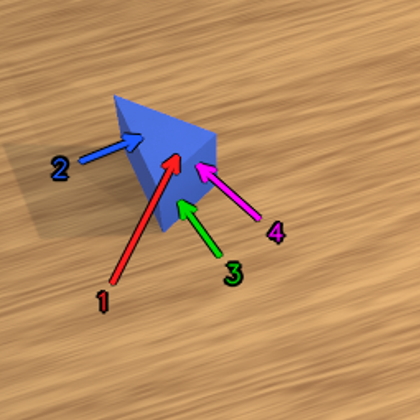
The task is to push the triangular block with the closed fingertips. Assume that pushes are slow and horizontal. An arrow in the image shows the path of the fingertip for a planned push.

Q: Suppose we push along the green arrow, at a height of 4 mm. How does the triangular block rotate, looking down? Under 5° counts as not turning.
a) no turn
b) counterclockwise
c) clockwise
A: a
